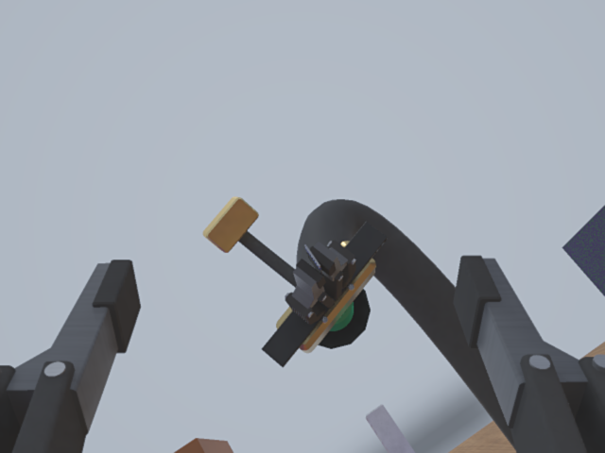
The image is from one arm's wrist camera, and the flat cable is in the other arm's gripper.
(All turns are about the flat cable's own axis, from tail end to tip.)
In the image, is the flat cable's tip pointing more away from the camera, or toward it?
toward

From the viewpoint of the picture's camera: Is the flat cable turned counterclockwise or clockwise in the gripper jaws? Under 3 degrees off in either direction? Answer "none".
clockwise

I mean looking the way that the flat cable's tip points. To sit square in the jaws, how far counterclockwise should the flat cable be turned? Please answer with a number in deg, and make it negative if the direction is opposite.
-17

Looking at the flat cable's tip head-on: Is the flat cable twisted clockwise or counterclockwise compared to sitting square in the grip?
clockwise

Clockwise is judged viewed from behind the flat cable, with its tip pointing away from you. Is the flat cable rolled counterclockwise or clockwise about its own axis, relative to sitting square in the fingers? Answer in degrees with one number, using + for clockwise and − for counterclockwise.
-17
